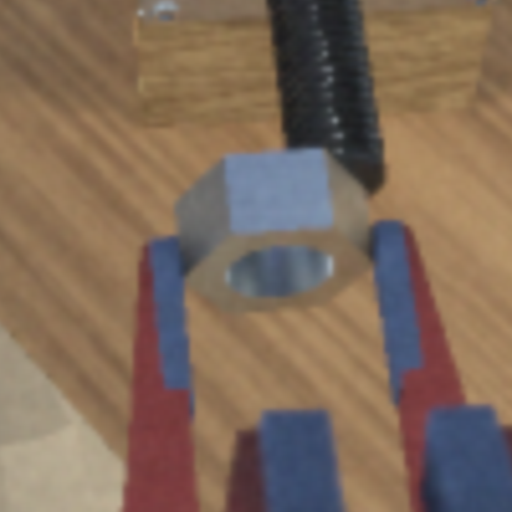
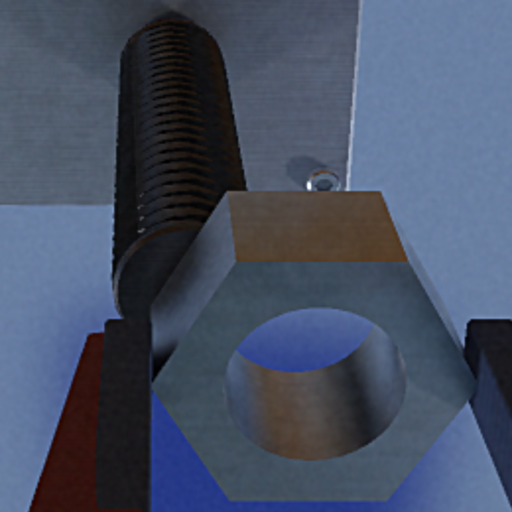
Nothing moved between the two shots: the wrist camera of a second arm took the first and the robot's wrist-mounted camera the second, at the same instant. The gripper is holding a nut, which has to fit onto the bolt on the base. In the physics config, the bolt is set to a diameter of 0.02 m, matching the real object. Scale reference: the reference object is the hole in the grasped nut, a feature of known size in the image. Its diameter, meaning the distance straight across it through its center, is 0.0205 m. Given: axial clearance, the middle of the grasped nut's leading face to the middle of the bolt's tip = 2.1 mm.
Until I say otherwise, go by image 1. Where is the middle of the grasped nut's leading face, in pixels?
(269, 195)

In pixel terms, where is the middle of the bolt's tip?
(338, 183)

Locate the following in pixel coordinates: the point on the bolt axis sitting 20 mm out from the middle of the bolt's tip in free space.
(350, 271)

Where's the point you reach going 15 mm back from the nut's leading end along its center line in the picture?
(278, 263)

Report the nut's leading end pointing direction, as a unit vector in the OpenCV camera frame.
[-0.07, -0.81, 0.58]

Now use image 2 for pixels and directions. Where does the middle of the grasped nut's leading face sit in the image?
(297, 303)

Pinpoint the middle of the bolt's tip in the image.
(188, 292)

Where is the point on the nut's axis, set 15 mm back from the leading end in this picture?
(312, 375)

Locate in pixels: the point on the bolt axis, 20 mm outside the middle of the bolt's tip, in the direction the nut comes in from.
(195, 393)

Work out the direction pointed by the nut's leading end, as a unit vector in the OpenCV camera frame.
[0.00, -0.36, 0.93]

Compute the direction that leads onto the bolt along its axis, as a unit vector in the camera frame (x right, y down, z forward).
[-0.01, -0.39, 0.92]

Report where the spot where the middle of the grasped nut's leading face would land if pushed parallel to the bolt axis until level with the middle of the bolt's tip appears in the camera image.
(295, 294)

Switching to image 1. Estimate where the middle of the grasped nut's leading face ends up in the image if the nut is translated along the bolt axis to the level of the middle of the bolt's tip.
(268, 186)

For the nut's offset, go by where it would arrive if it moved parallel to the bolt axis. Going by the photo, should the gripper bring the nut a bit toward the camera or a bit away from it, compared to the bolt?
A bit away from the camera, 2.1 mm.

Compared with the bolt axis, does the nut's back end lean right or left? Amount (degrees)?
Right, 1°

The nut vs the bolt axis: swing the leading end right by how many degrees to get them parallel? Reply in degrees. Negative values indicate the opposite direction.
+1

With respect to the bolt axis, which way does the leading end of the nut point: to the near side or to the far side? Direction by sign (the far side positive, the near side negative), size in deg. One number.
-2

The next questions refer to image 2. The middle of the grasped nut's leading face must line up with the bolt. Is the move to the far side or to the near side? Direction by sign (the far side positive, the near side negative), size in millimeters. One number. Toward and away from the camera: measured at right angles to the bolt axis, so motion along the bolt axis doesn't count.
-2.6
